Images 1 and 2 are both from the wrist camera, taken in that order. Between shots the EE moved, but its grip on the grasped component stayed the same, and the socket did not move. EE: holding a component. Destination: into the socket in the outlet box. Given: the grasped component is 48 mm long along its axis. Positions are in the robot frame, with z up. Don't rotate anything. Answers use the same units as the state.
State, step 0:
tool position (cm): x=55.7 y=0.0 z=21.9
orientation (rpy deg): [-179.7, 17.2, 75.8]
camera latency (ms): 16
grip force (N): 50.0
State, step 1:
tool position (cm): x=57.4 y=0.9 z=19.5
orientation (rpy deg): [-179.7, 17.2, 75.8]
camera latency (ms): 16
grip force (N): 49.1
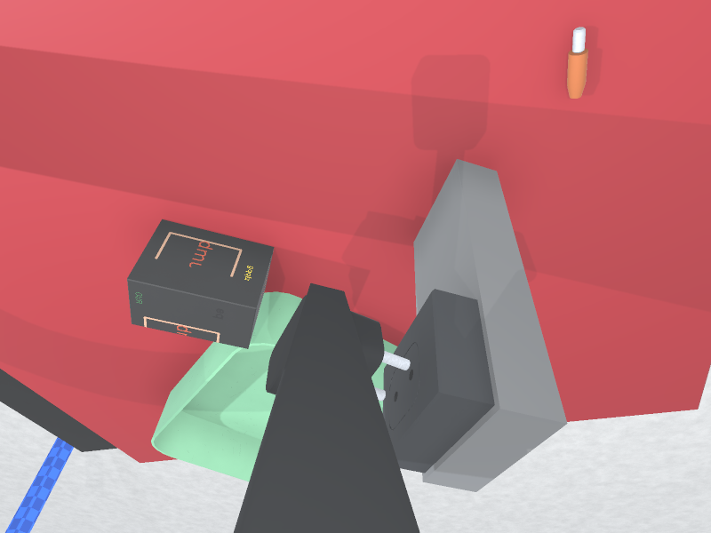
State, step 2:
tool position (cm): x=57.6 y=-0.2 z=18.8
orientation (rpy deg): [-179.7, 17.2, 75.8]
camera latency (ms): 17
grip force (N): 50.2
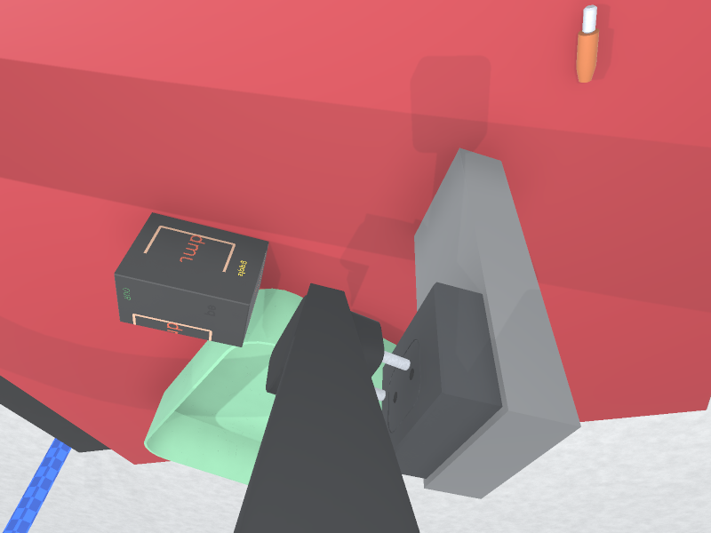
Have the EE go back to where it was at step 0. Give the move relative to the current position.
x=-1.9 y=0.2 z=3.1
